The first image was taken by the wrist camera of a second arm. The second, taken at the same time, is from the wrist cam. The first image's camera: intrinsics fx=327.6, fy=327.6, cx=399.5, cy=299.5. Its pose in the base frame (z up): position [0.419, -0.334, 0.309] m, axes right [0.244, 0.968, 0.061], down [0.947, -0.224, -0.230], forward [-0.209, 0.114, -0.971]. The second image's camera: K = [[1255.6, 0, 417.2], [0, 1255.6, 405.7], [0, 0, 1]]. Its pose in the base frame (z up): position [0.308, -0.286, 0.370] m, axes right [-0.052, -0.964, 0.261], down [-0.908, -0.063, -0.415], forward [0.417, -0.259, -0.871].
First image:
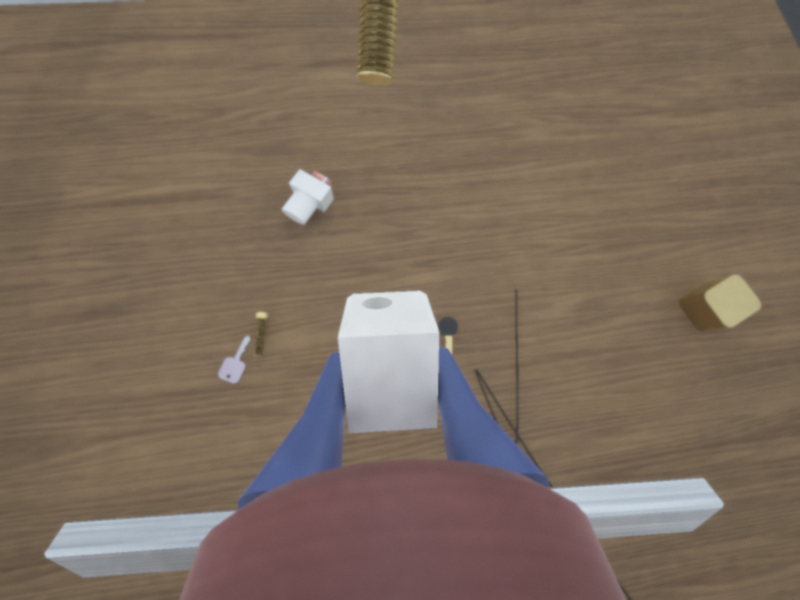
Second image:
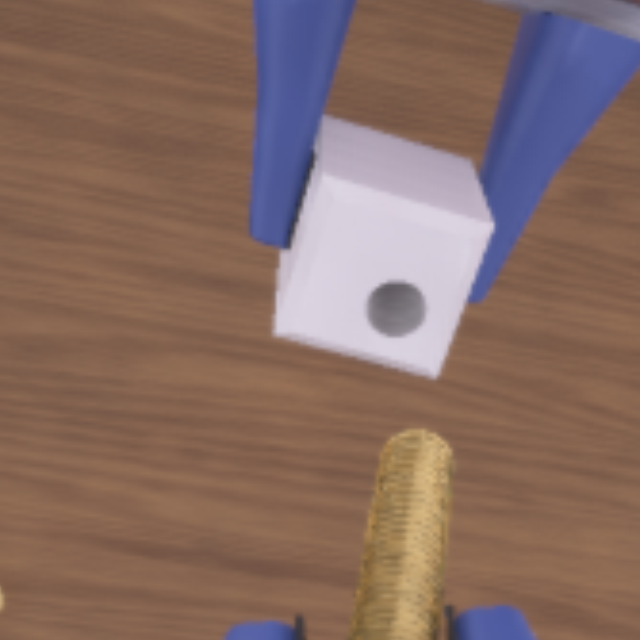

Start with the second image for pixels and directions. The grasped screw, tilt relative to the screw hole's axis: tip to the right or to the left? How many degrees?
right, 8 deg

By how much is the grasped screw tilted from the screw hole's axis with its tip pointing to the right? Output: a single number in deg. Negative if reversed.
8

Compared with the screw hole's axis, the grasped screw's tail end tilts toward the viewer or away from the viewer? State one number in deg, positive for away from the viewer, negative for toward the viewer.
1

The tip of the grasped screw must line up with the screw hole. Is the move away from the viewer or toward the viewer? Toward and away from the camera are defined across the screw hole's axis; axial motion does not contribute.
away
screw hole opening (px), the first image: (377,302)
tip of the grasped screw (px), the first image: (375,80)
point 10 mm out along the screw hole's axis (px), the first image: (375,270)
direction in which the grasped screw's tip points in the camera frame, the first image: [-0.09, 0.94, 0.32]
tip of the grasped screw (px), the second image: (417,459)
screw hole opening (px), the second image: (396,309)
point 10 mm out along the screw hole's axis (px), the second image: (399,337)
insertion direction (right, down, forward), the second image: [-0.07, -0.47, 0.88]
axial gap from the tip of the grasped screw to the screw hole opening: 55 mm
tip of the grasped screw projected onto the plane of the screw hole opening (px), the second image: (392,268)
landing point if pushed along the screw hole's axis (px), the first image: (386,311)
